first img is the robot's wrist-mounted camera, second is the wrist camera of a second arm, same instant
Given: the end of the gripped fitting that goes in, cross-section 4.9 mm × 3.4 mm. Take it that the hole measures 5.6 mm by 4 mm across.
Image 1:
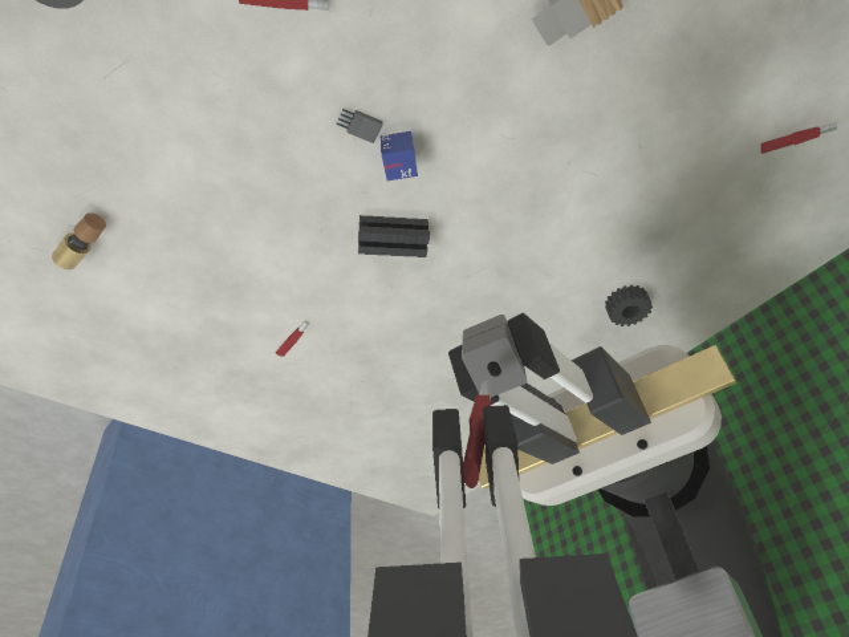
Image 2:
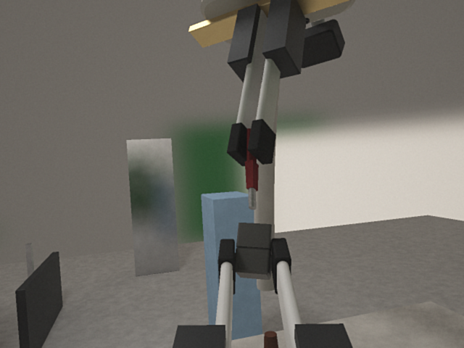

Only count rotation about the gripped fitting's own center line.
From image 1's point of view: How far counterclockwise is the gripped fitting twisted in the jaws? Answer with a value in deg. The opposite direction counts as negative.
0
